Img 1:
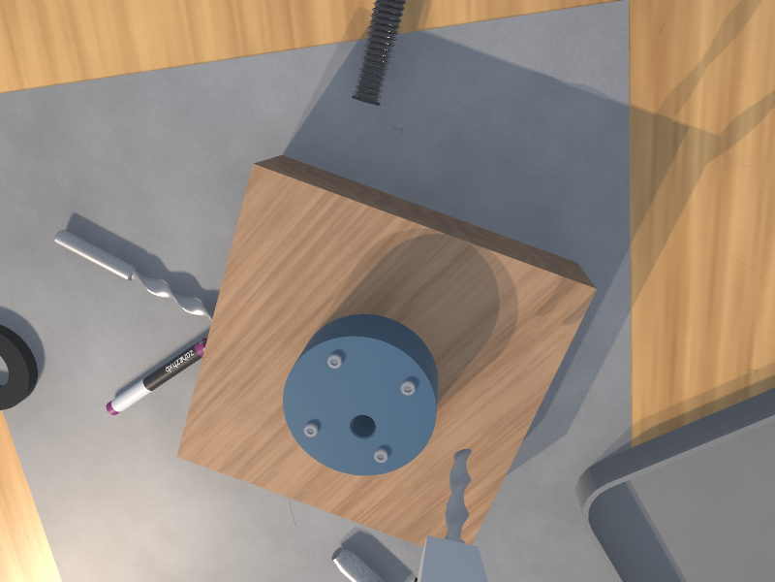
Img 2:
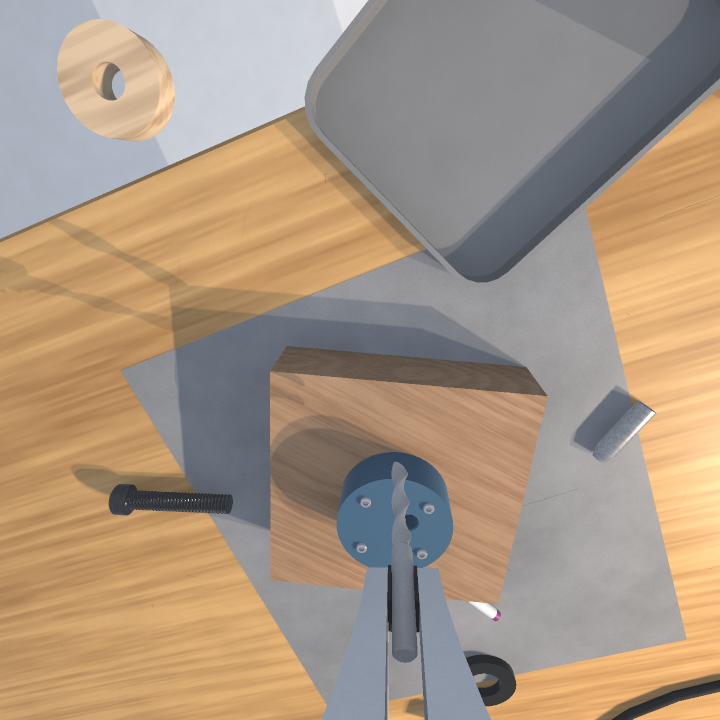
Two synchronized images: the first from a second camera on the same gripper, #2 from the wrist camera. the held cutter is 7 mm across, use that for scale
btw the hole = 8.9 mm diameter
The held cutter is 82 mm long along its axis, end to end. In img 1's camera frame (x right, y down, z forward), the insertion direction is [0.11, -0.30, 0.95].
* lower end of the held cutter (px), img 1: (462, 453)
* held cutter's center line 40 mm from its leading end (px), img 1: (455, 532)
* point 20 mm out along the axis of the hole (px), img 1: (354, 458)

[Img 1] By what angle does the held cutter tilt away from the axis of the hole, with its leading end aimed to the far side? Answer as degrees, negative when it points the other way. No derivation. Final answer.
0

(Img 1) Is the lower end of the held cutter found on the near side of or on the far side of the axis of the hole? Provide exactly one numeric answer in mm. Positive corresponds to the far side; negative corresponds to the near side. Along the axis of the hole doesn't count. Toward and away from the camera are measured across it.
0.3
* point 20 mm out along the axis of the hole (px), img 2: (409, 554)

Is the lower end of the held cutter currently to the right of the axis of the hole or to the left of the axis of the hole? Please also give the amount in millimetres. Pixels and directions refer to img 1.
right, 35.8 mm

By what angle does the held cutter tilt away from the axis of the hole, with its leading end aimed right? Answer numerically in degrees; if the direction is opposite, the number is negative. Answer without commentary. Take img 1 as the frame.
3

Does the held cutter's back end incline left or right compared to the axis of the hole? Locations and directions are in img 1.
left
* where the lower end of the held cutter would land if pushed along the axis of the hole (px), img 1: (462, 442)
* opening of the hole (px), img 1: (363, 426)
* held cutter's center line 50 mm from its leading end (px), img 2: (402, 559)
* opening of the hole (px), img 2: (408, 522)
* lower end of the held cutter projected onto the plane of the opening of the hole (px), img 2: (399, 457)
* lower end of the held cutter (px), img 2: (399, 466)

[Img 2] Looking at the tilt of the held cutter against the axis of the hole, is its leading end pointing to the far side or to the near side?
near side

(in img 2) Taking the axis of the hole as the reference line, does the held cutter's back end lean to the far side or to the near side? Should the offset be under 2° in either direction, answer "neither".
far side
